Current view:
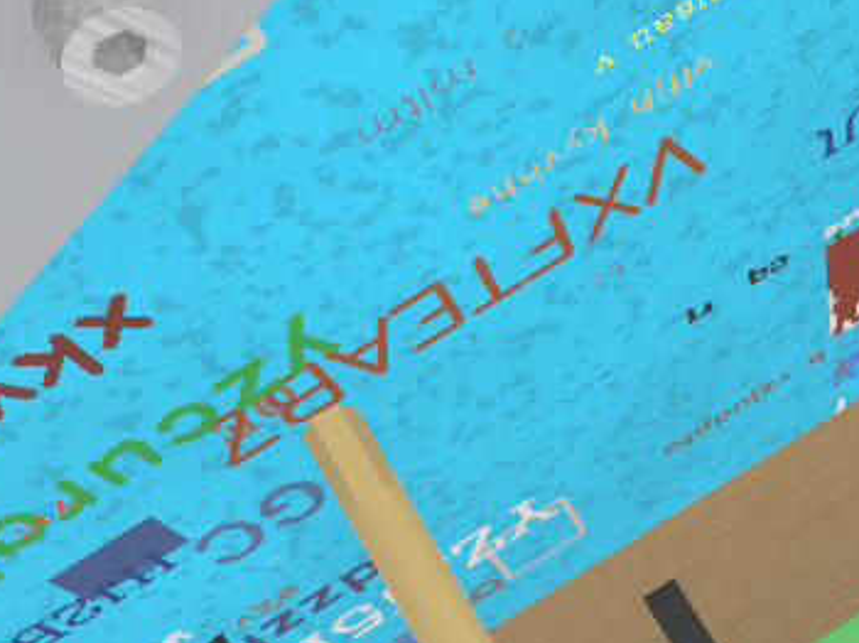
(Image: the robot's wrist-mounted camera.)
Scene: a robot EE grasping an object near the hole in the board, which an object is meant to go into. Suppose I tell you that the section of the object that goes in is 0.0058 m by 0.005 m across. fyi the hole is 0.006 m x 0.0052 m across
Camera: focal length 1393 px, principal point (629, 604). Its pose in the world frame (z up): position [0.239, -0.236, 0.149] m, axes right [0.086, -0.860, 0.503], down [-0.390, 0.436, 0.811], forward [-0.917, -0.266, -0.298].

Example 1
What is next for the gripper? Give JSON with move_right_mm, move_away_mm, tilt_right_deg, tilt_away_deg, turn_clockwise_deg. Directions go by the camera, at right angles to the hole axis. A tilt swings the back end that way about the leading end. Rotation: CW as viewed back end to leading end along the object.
{"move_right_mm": 0.0, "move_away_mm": 0.0, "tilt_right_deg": 0, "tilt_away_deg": 0, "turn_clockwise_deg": 0}
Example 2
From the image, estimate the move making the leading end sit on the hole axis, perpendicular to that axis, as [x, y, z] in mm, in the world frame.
[0.0, 0.0, 0.0]
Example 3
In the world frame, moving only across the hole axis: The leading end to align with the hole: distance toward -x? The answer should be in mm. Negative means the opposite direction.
0.0
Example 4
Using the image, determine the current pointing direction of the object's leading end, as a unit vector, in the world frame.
[0.00, 0.00, -1.00]
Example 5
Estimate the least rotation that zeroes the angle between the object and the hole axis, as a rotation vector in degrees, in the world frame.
[0, 0, 0]
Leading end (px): (328, 420)
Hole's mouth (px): (122, 58)
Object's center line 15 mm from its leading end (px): (401, 548)
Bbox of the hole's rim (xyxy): [96, 35, 148, 80]
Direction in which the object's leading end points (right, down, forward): [-0.50, -0.81, 0.30]
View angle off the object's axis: 60°
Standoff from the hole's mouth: 48.9 mm
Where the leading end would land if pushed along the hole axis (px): (122, 58)
